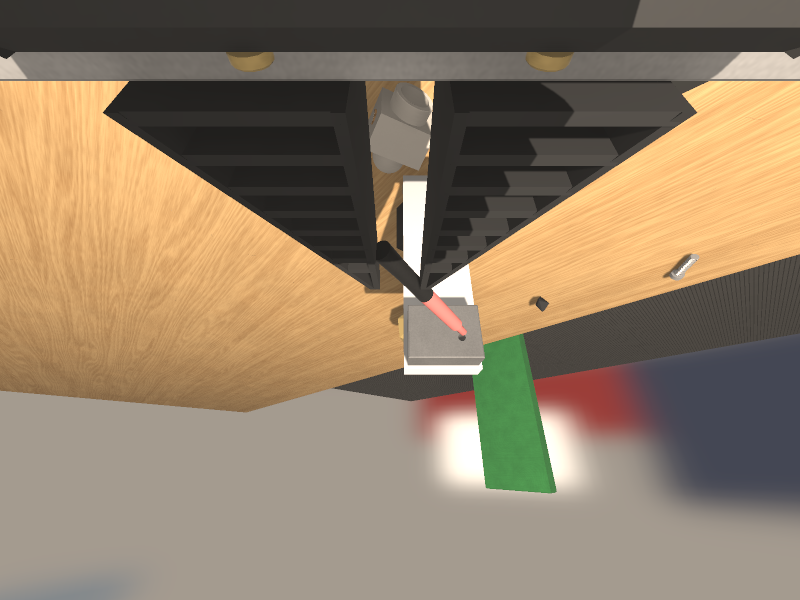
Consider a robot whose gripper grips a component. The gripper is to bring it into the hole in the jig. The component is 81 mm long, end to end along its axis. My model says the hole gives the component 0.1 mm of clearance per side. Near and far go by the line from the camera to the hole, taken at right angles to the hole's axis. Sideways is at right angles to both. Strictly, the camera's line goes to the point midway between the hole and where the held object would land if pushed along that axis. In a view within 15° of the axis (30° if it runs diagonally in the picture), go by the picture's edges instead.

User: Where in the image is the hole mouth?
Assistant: (461, 337)
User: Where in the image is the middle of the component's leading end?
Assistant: (463, 332)
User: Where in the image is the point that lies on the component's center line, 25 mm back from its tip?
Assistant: (446, 315)
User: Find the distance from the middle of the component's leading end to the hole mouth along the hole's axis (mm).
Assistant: 5
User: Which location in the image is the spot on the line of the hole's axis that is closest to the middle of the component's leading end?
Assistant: (463, 334)
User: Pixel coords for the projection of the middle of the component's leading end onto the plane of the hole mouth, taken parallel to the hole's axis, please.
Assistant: (461, 335)
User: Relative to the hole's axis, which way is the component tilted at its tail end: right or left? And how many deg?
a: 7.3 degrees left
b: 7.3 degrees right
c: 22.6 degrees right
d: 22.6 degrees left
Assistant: d
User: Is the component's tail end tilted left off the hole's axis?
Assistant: Yes
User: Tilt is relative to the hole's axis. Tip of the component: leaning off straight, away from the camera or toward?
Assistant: Away
